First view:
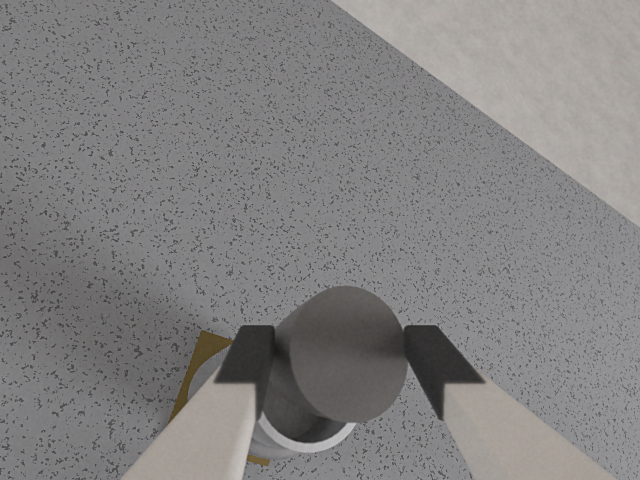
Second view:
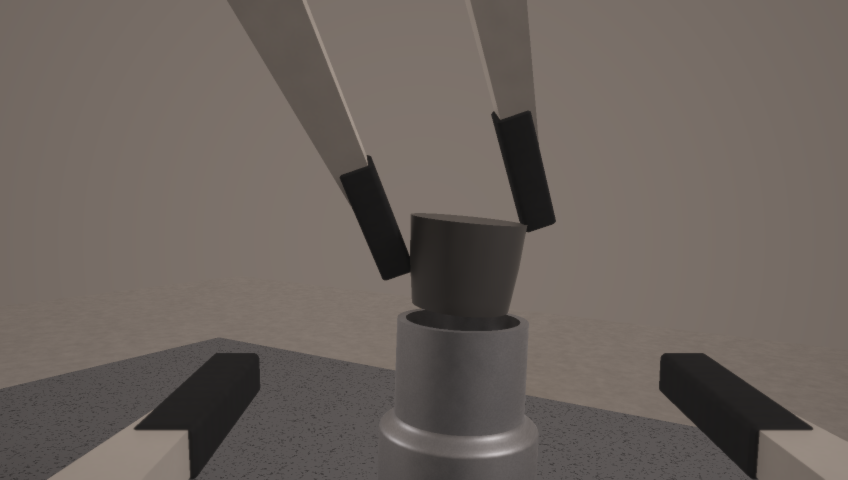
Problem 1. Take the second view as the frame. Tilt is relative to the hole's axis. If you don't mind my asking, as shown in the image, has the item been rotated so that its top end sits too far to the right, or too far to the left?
Its top end sits 3.4° too far to the right.

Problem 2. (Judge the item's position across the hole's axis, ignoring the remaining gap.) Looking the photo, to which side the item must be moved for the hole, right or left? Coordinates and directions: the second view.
Right

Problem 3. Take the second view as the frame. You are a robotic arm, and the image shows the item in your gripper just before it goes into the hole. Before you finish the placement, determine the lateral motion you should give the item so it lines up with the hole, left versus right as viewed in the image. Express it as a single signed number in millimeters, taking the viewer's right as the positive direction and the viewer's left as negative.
+0.9 mm

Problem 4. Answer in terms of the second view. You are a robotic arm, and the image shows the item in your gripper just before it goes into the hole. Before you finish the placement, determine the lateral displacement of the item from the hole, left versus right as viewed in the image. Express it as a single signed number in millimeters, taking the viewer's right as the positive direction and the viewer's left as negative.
-0.9 mm

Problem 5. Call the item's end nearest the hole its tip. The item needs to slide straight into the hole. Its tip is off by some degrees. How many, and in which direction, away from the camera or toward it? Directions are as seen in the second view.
1.6 degrees, away from the camera.

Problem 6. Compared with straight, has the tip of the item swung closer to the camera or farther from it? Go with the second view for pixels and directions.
farther

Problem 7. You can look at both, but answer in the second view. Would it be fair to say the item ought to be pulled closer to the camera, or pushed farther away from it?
pulled

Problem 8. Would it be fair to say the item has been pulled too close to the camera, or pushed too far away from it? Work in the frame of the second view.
pushed
